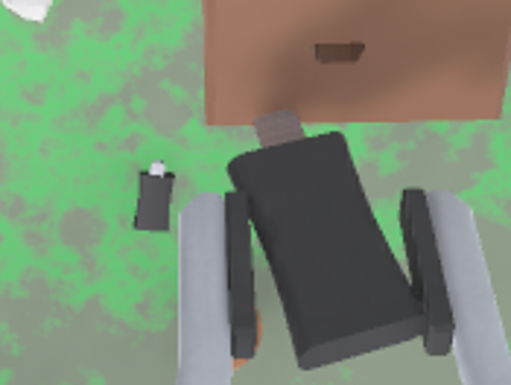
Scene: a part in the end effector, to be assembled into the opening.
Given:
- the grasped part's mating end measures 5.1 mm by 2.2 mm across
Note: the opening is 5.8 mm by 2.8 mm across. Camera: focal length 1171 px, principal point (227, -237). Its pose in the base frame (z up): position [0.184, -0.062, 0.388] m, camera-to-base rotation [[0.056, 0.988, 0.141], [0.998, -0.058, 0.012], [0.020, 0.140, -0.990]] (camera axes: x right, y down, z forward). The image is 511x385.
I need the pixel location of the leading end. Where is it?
(271, 117)

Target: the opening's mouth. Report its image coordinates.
(337, 53)

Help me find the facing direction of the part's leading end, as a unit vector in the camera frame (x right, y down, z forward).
[-0.30, -0.56, 0.77]

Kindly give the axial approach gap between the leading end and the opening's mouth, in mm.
0.6 mm

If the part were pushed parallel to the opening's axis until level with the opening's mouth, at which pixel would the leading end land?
(270, 113)

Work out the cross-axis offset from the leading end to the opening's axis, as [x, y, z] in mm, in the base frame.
[-7.7, 7.4, 2.9]

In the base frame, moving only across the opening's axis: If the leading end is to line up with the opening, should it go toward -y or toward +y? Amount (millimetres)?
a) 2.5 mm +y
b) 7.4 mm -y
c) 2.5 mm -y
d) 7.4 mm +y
d

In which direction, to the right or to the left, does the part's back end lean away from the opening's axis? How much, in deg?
right, 14 degrees

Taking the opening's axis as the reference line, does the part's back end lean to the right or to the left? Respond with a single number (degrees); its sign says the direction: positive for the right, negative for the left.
14

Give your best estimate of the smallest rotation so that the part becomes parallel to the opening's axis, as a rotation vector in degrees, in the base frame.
[14, -7, -5]

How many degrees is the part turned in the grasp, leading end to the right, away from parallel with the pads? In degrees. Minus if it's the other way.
-16

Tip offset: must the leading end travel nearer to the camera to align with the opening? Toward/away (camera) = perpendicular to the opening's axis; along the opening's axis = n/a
yes

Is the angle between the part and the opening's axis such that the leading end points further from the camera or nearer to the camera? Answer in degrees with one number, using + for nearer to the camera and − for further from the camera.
9

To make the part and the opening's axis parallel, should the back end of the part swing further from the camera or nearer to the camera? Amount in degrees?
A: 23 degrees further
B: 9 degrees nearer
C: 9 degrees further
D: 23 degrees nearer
B
